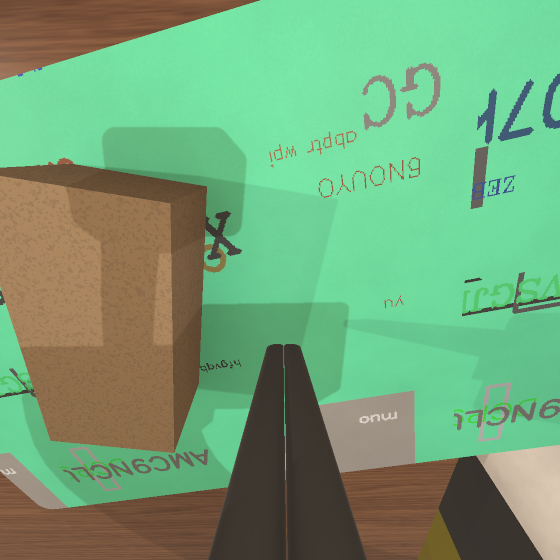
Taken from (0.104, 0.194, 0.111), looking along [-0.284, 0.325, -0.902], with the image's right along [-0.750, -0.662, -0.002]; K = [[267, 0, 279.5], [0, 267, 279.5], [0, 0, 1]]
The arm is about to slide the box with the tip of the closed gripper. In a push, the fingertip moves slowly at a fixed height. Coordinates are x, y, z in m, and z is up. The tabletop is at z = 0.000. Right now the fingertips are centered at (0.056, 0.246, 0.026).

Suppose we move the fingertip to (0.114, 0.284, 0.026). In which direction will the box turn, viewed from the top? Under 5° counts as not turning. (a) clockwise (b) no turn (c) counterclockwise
b

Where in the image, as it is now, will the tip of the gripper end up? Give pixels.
(108, 327)

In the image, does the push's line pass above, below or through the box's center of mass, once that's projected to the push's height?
Through it

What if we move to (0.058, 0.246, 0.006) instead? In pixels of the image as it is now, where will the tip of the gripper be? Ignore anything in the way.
(280, 316)

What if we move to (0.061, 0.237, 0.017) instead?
(290, 314)

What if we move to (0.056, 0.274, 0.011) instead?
(244, 361)
